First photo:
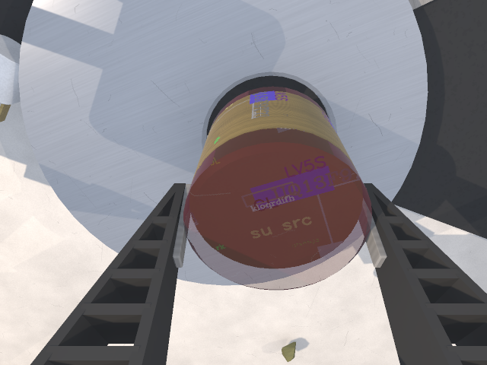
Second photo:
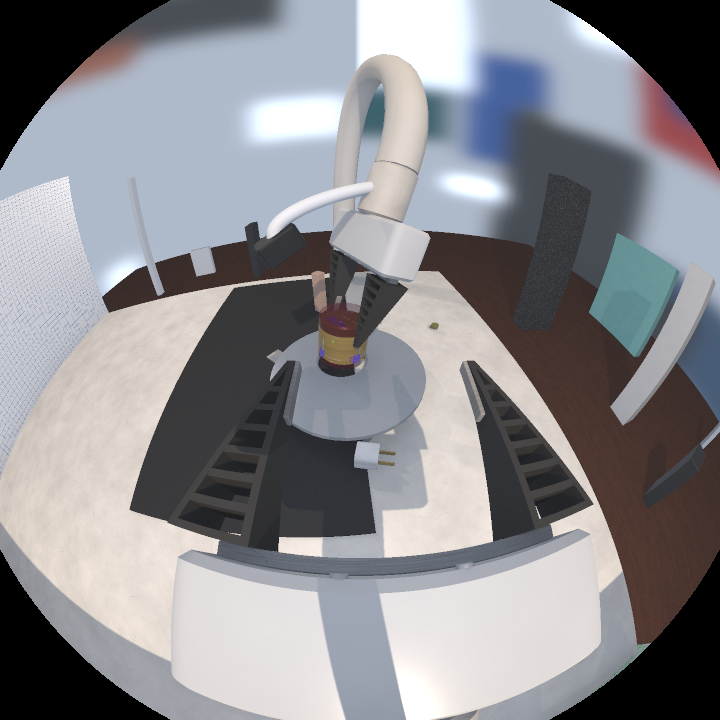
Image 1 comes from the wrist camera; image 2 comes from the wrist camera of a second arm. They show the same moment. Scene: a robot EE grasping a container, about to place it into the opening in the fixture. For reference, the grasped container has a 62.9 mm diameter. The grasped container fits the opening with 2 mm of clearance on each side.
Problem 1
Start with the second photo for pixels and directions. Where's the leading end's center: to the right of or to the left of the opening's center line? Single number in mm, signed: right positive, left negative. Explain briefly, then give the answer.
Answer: Leading end at [341, 354], opening at [341, 358]
Gap along the axis ≈ 7.6 mm
Pushed straight in, it lands at [342, 358]
Its miss has a component of 0.2 px right
Scale that way ≈ 0.73 px/mm
Offset = 0.2 / 0.73 = 0.3 mm
Answer: 0.3

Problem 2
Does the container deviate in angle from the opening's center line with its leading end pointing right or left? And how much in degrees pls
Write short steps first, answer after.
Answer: Leading end at [341, 354]
50 mm back along its center line: [344, 323]
If it were straight, that would be at [340, 323]
The difference has a component of 4.3 px right
At about 0.81 px/mm, that's 4.3 / 0.81 = 5.3 mm
Its rear end leans asin(5.3 / 50) = 6° that way, so its leading end points left
Answer: 6° left

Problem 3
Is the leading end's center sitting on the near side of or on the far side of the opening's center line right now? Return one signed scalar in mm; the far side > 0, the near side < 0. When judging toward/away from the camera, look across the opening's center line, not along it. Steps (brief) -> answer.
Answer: The second photo: leading end at [341, 354], opening at [341, 358]
The first photo: leading end at [270, 148], opening at [269, 142]
Let g be the gap along the axis, d the offset away from the second photo's camera, and s the offset to the right in the second photo
s ≈ 0.3 mm
In the second photo it looks 5.9 mm out along the axis: 0.76 g + 0.65 d = 5.9
In the first photo it looks -0.1 mm across the axis (right is positive): 0.81 d - 0.59 s = -0.1
Solving: g = 7.7 mm, d = 0.1 mm
Answer: 0.1
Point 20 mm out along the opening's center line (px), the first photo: [272, 156]
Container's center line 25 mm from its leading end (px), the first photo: [272, 173]
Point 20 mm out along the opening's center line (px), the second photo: [341, 347]
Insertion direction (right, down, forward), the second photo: [0.00, 0.75, 0.66]
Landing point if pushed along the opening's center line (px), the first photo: [269, 143]
